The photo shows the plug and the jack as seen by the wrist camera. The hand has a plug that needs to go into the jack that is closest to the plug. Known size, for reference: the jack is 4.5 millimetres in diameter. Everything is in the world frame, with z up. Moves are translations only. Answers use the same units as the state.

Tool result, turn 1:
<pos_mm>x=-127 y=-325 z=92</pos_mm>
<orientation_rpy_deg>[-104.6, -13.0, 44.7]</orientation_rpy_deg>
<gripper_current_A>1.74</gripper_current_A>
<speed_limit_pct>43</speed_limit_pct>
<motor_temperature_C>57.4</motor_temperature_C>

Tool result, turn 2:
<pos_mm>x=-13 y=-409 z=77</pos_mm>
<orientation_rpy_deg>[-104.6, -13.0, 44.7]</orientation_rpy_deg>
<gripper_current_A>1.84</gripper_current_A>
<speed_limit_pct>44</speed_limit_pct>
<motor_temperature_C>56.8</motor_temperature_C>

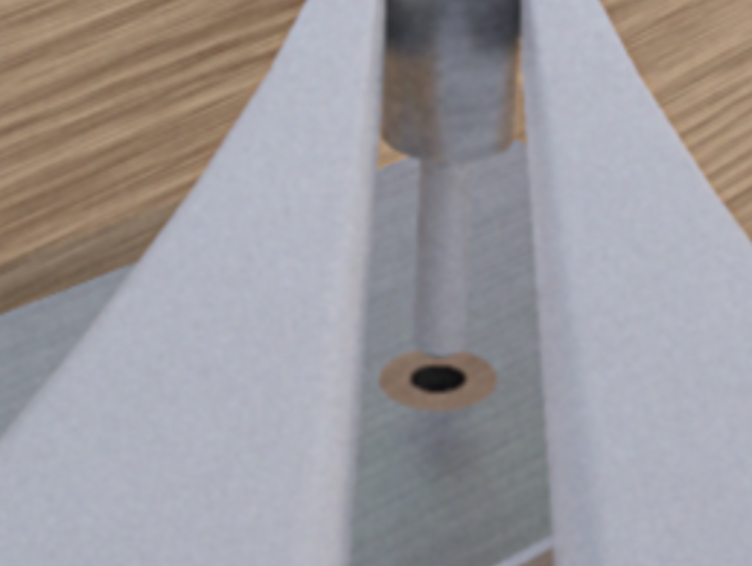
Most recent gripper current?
1.84 A
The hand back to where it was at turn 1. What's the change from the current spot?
x=-114 y=84 z=15
